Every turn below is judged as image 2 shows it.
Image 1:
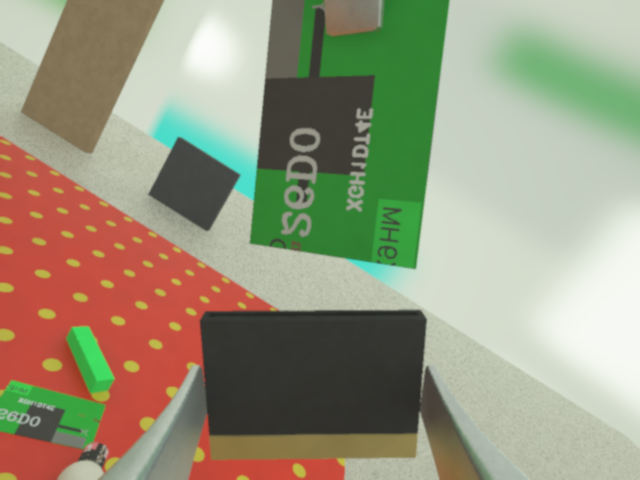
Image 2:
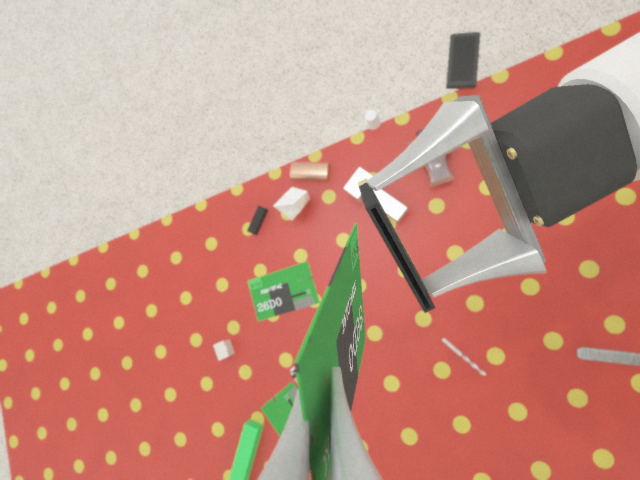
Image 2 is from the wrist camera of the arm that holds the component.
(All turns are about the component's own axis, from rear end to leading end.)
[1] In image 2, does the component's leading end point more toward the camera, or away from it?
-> away

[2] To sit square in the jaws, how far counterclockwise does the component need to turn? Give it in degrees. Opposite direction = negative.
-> -6.3

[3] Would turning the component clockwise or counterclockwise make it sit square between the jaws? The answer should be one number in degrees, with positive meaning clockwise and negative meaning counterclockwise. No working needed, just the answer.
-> +6.3
